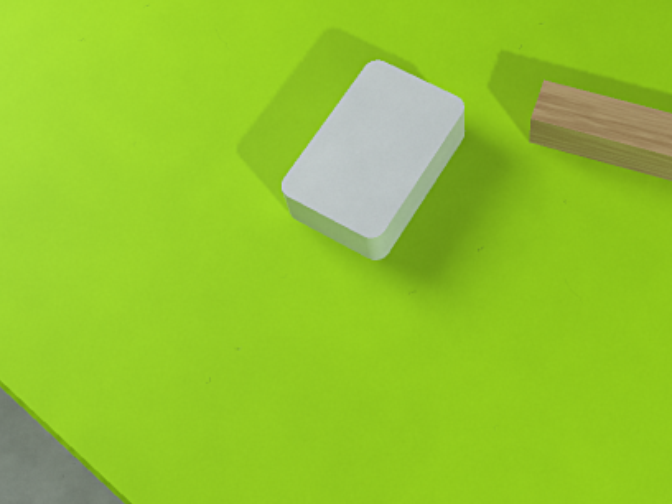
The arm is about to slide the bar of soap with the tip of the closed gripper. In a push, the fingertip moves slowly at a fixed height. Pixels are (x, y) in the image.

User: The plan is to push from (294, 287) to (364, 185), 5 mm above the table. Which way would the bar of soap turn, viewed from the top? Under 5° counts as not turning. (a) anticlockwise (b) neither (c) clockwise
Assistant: b
